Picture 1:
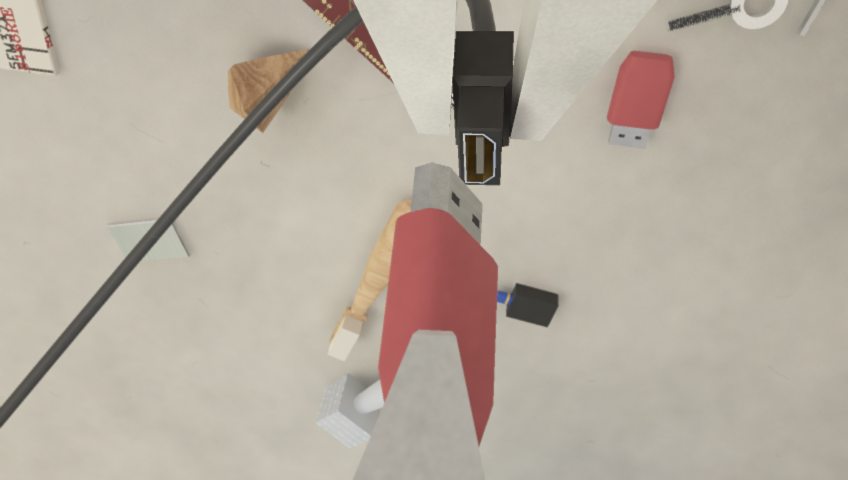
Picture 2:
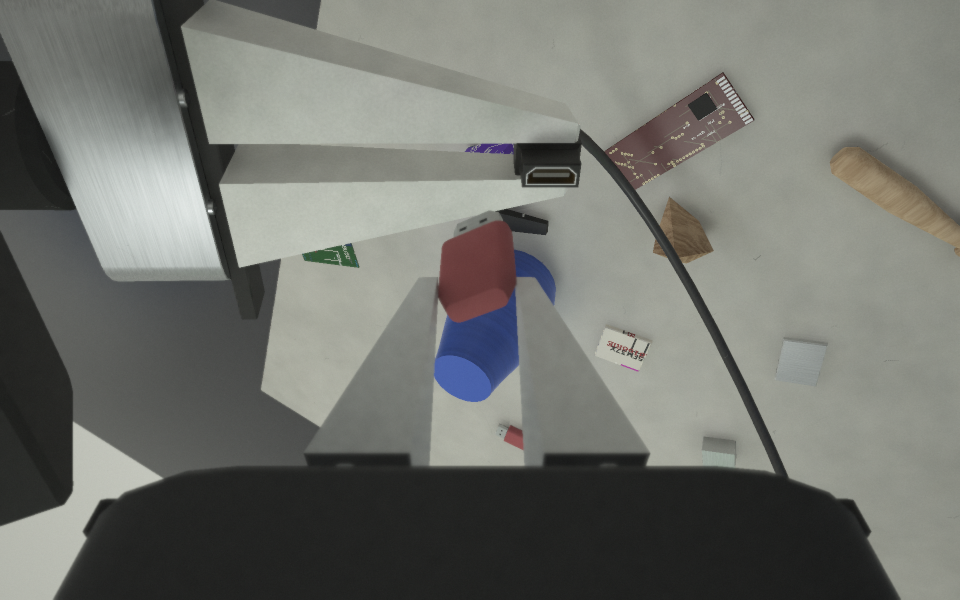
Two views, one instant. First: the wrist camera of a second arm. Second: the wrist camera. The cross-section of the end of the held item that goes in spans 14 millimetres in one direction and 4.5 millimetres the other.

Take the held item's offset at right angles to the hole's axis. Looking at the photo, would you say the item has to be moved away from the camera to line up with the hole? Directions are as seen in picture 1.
Yes

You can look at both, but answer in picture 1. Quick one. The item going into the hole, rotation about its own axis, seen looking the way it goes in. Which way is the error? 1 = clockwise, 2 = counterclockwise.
2

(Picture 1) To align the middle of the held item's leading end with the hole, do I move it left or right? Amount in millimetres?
Right, 3.9 mm

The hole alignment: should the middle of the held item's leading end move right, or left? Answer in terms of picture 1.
Right
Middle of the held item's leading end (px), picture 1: (453, 188)
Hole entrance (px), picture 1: (479, 159)
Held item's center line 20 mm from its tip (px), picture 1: (443, 316)
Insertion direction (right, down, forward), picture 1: [0.08, -0.87, 0.49]
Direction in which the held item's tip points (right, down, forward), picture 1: [0.08, -0.87, 0.49]
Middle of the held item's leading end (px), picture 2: (476, 222)
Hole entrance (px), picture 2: (551, 176)
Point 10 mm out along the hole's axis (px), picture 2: (554, 192)
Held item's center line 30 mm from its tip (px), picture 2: (476, 290)
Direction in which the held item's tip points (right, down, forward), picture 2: [0.00, -0.64, 0.77]
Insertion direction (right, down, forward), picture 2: [0.00, -0.64, 0.77]
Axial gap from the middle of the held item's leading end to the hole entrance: 22.2 mm
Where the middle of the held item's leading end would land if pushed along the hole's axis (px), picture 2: (476, 184)
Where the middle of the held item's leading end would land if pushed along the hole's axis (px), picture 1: (462, 73)
